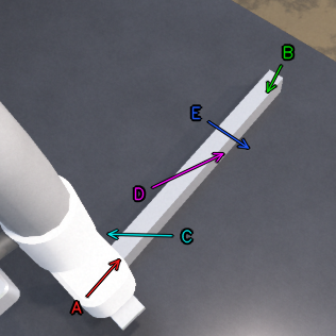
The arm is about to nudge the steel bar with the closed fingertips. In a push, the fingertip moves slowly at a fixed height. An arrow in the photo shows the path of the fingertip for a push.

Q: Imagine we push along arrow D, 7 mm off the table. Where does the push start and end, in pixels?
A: From [152, 187] to [222, 153]

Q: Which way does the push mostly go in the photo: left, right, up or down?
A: right

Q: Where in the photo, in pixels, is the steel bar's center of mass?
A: [202, 163]

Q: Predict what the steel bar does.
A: It slides along with almost no turn.
